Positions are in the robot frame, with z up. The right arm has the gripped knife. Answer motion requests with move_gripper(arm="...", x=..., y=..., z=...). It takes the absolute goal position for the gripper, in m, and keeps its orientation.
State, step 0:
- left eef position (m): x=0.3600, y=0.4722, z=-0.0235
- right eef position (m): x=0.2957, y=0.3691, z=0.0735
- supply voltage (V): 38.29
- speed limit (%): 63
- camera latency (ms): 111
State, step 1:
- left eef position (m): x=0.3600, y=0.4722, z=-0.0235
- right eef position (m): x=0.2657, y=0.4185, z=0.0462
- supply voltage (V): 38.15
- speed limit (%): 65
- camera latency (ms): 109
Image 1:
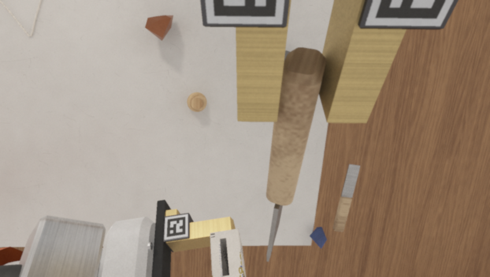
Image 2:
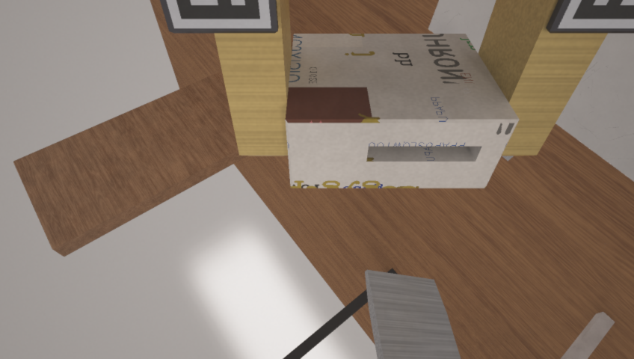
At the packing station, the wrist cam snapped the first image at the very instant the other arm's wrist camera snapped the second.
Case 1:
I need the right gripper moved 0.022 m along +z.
move_gripper(arm="right", x=0.2657, y=0.4185, z=0.0682)

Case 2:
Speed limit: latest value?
65%
